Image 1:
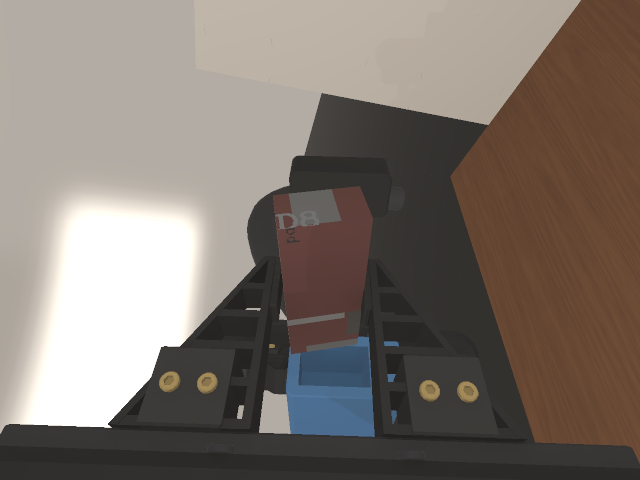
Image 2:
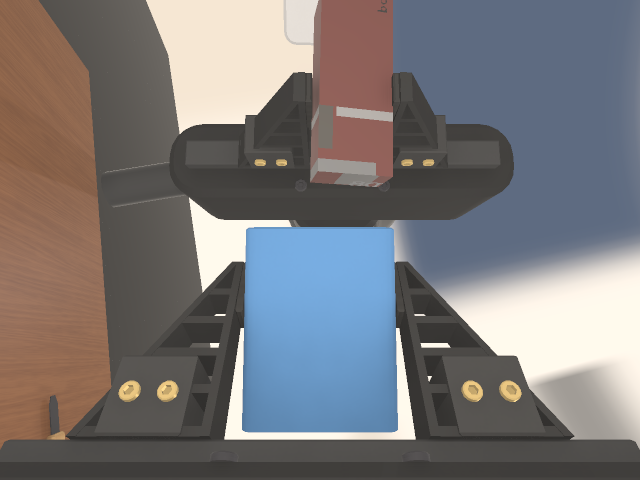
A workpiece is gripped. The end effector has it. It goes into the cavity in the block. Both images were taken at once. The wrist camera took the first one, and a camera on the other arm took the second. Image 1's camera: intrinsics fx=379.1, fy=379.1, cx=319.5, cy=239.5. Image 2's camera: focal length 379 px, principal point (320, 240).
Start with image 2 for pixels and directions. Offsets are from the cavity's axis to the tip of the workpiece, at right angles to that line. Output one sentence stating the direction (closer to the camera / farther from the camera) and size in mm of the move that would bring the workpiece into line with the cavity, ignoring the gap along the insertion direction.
Move it 3 mm farther from the camera.
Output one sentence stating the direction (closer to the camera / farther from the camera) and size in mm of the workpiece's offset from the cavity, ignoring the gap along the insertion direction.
The workpiece is 3 mm closer to the camera.
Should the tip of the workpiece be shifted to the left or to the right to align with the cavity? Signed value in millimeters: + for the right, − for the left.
-5
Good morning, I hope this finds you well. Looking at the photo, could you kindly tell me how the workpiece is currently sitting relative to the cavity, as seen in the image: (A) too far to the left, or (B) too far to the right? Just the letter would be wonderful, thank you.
B
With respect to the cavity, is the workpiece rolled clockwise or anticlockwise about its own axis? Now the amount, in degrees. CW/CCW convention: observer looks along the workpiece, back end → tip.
11° anticlockwise
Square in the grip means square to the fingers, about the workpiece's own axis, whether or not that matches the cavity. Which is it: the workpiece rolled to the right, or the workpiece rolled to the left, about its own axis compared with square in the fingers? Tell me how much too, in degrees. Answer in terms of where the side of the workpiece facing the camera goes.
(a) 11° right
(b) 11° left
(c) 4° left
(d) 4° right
a
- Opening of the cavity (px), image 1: (334, 365)
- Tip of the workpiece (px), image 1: (321, 332)
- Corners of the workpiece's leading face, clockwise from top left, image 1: (287, 321), (349, 312), (357, 344), (291, 354)
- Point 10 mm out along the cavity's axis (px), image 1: (335, 350)
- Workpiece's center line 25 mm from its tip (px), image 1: (321, 284)
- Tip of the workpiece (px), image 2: (349, 179)
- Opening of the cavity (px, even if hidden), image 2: (332, 232)
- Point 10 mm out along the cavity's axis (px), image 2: (332, 199)
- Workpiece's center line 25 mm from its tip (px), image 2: (351, 97)
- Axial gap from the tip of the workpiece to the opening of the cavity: 15 mm
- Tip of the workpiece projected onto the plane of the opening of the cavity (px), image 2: (350, 231)
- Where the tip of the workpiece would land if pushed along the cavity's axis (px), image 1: (320, 355)
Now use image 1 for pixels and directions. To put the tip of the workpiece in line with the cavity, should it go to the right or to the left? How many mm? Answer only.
5 mm right
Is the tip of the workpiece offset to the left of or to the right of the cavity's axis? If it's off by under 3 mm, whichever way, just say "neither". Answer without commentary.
Left
